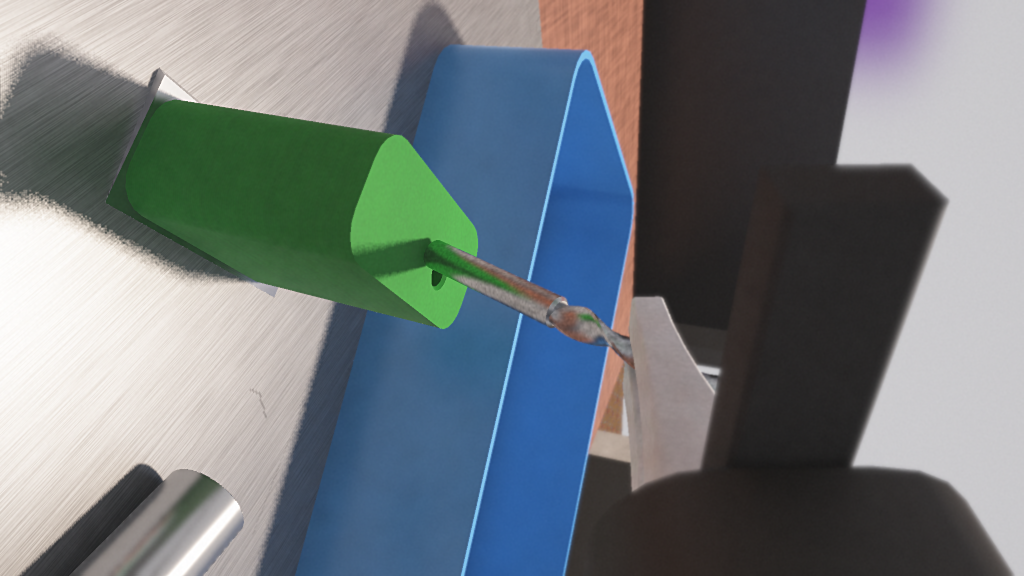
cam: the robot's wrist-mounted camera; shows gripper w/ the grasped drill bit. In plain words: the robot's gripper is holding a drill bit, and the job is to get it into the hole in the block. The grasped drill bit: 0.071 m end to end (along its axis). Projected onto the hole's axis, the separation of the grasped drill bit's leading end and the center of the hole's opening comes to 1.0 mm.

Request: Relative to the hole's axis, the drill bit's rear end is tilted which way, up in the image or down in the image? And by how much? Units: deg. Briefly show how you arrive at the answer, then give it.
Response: Leading end at (433, 253)
30 mm back along its center line: (550, 309)
If it were straight, that would be at (580, 285)
The difference has a component of 29.8 px down in the image
At about 5.74 px/mm, that's 29.8 / 5.74 = 5.2 mm
Its rear end leans asin(5.2 / 30) = 10° that way, so its leading end points up in the image
Answer: Down, 10 deg
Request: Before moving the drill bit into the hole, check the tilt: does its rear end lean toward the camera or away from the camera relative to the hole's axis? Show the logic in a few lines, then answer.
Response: If it were straight, the drill bit would be seen about 64° from end-on
It's seen about 47° from end-on
Its rear end leans 64 - 47 = 17° toward the camera, so its leading end points away from the camera
Answer: Toward
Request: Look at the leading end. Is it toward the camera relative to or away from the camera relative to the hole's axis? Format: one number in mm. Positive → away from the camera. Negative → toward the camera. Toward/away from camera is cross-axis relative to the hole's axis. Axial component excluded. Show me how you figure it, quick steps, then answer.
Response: Leading end at (433, 253), hole at (440, 272)
Gap along the axis ≈ 1.0 mm
Pushed straight in, it lands at (428, 252)
Its miss has a component of 15.5 px toward the camera
Scale that way ≈ 2.2 px/mm
Offset = 15.5 / 2.2 = 7.0 mm
Answer: -7.0
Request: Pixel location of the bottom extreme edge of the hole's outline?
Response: (436, 287)
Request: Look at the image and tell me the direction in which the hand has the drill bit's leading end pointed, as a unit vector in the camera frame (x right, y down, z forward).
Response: [-0.72, -0.34, 0.60]
